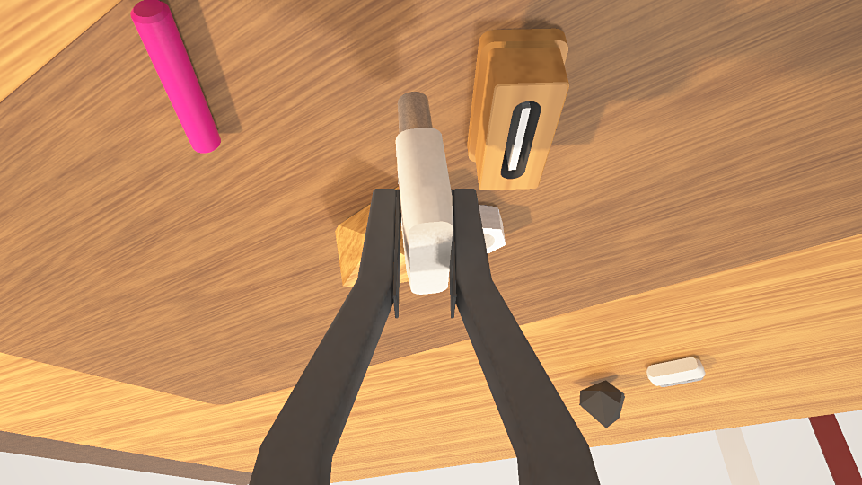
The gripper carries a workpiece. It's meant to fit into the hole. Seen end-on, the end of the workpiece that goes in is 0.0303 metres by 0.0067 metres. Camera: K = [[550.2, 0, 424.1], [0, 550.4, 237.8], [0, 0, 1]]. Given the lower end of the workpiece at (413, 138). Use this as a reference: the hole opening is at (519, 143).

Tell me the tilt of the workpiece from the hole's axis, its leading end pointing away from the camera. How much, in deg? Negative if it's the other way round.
-1.6

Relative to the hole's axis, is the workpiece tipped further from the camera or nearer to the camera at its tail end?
Further

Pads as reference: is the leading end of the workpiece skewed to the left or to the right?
Left

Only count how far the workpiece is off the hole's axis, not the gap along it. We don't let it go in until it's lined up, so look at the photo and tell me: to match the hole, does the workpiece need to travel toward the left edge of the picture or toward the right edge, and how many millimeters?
Toward the right edge, 26 mm

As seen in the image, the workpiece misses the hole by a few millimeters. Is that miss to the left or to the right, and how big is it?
To the left, 26 mm

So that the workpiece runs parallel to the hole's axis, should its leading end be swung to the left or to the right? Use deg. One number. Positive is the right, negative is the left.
3.5

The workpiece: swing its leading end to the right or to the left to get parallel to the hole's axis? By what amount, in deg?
Right, 3.5°

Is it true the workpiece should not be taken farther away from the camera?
No

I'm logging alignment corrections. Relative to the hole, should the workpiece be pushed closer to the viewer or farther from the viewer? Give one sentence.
It should be pushed farther from the viewer.

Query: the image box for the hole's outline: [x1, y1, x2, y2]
[499, 101, 543, 179]

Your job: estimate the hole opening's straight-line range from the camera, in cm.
15.1 cm

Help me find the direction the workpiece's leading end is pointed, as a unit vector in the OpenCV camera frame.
[-0.11, -0.86, 0.50]

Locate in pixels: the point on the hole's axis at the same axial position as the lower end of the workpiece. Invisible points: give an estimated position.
(524, 173)

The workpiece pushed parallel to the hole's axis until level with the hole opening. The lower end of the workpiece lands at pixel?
(412, 107)
